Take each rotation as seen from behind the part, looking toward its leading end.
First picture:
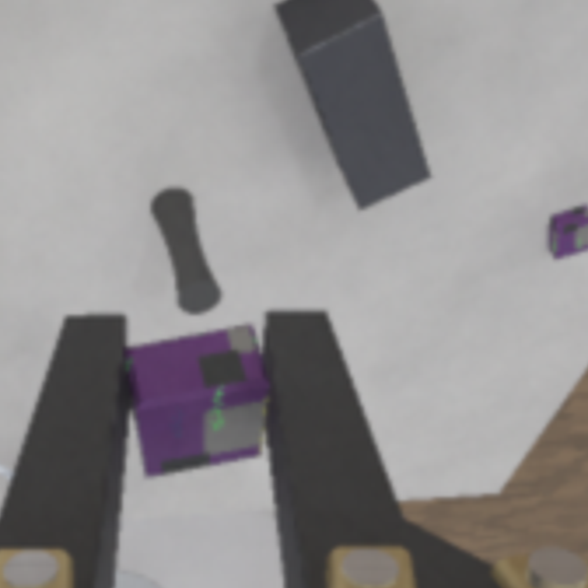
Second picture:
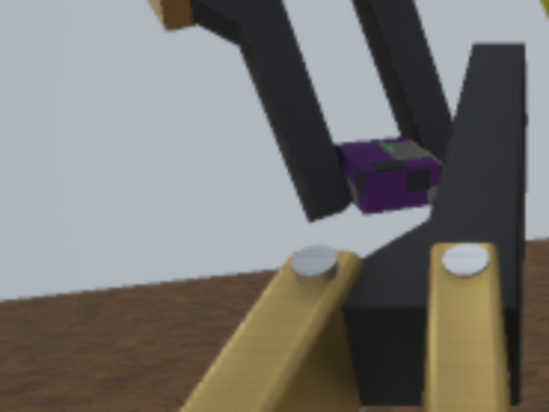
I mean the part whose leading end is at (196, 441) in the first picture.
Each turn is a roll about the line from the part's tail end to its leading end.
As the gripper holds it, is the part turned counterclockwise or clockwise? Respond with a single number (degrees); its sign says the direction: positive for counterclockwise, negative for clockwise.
11
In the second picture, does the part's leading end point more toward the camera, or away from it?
Toward
